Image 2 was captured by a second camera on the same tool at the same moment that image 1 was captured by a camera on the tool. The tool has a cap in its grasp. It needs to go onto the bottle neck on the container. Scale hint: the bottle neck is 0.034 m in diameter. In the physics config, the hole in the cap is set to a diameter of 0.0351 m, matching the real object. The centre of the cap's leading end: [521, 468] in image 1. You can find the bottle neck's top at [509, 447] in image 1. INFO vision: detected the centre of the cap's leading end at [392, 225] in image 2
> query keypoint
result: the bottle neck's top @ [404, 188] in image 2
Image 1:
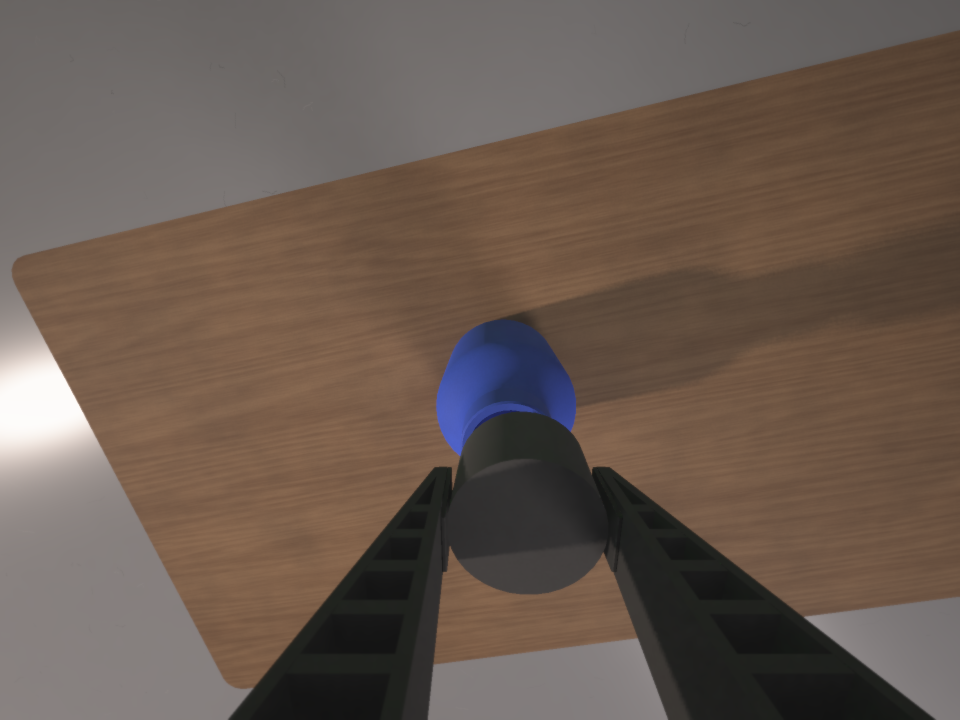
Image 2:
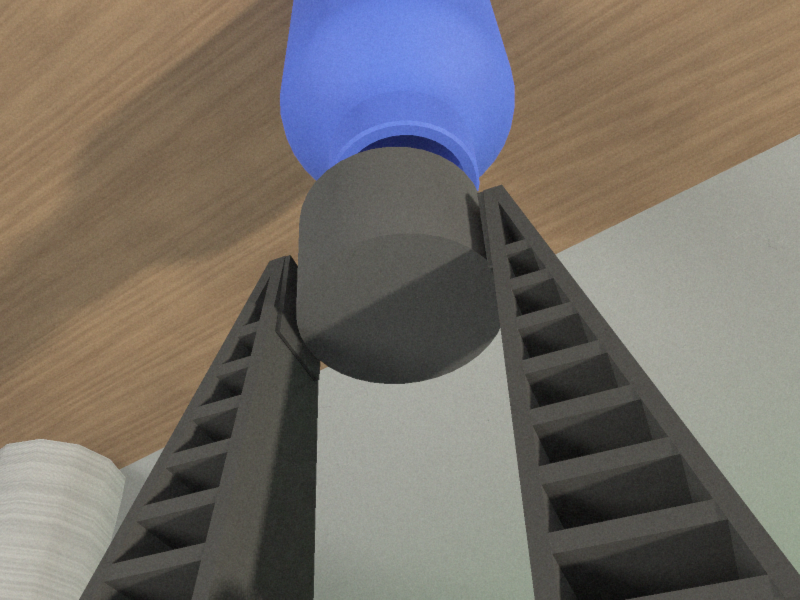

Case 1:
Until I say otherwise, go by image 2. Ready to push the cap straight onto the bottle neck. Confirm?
Not yet. Shift the cap 3.1 mm to the right. Then guide it straight on.
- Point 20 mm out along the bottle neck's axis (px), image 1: [513, 481]
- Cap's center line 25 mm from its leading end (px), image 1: [525, 524]
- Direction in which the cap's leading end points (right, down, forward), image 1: [0.06, -0.27, 0.96]
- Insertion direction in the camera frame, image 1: [0.03, -0.27, 0.96]
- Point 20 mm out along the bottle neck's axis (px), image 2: [408, 246]
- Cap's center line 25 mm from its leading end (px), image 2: [401, 307]
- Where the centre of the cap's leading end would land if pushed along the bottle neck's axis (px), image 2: [390, 191]
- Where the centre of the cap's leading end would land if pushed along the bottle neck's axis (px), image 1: [518, 449]
